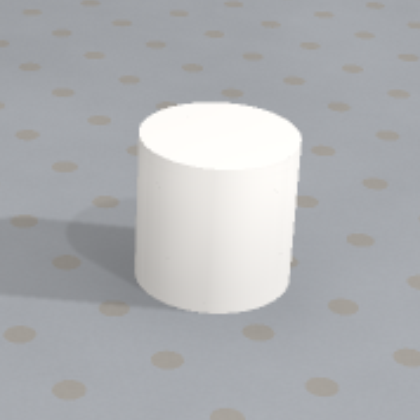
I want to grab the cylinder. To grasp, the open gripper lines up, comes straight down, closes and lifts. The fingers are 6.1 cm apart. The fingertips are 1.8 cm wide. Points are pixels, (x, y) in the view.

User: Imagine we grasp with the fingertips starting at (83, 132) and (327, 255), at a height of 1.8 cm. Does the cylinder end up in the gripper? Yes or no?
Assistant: Yes
